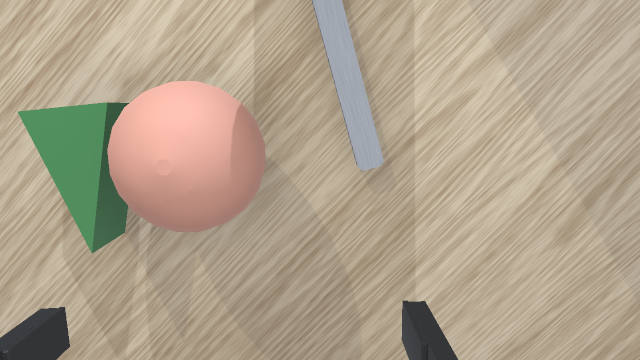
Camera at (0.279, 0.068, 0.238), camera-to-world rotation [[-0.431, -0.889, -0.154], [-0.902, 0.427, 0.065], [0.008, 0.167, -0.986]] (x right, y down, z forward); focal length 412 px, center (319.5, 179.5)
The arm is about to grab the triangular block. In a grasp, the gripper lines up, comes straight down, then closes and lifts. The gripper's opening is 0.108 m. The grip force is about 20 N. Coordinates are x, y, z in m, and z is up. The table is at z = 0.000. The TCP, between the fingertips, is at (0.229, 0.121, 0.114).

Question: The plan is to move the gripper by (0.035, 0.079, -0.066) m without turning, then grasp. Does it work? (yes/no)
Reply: no

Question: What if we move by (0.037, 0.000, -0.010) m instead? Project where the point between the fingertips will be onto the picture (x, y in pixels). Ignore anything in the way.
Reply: (189, 214)

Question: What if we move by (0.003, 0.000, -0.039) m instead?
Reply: (250, 269)

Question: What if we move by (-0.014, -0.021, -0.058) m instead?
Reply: (313, 266)

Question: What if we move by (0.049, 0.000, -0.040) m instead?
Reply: (197, 170)

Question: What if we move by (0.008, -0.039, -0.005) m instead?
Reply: (331, 245)

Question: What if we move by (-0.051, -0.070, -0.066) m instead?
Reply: (437, 284)
